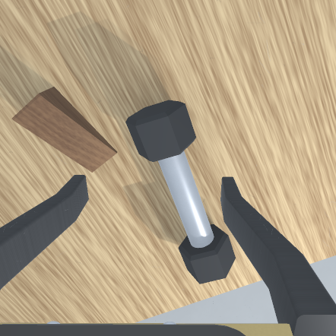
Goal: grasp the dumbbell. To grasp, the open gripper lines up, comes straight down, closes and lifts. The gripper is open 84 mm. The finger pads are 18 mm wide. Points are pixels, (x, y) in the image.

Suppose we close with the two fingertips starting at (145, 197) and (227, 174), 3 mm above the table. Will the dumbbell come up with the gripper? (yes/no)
yes
